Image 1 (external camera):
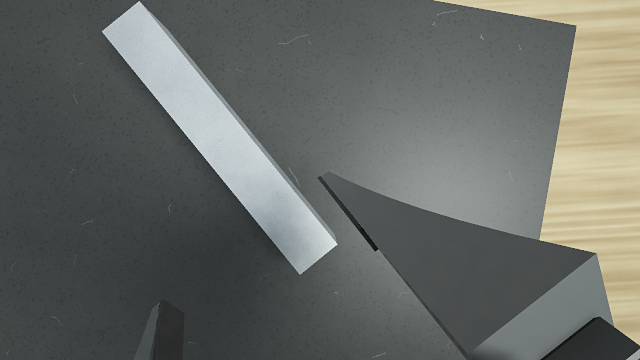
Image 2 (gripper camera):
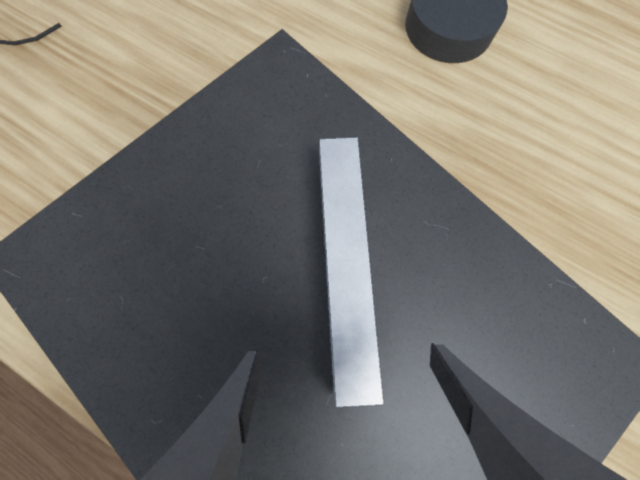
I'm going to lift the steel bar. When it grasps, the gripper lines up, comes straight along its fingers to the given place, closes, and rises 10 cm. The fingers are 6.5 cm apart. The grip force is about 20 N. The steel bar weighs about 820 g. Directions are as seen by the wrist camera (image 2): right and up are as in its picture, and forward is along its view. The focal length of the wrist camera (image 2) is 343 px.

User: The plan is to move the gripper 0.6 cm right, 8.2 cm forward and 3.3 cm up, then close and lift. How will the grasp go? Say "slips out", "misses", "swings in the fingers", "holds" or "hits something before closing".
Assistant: holds
